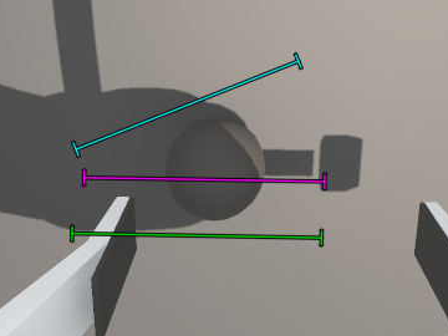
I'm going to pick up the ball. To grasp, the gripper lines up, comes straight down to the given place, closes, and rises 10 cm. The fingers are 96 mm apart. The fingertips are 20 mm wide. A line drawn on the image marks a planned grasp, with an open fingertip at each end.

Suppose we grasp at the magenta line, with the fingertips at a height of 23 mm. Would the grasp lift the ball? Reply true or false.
true
